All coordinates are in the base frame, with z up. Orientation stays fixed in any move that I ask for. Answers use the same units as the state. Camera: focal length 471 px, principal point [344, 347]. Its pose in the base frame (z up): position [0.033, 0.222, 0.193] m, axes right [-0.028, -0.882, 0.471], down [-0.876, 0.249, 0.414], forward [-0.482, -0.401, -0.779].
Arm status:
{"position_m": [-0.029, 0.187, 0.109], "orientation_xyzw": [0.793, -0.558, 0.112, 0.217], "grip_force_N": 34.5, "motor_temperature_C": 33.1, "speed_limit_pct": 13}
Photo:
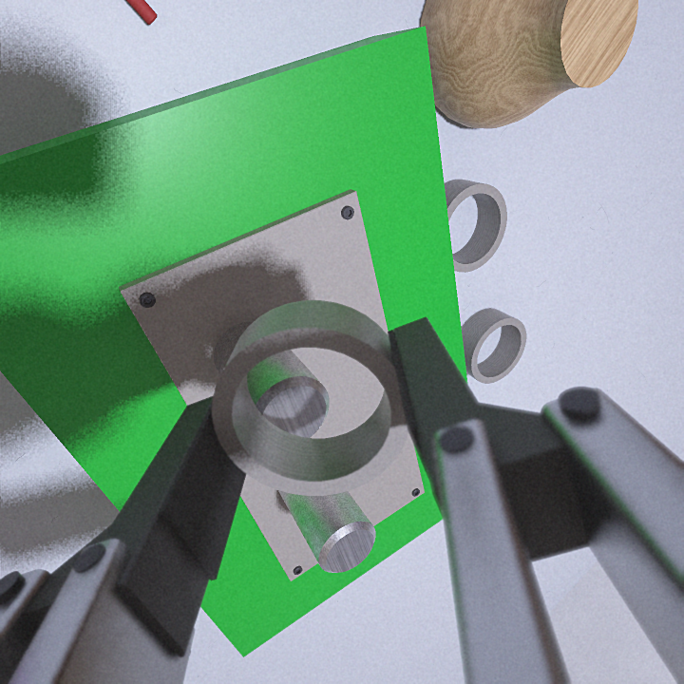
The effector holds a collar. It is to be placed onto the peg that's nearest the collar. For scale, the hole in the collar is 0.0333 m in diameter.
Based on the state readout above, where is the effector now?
[-0.029, 0.187, 0.109]
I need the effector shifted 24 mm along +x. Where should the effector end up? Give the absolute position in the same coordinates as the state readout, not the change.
[-0.005, 0.187, 0.109]
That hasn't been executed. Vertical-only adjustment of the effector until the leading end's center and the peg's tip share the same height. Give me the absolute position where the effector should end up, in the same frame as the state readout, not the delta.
[-0.029, 0.187, 0.096]
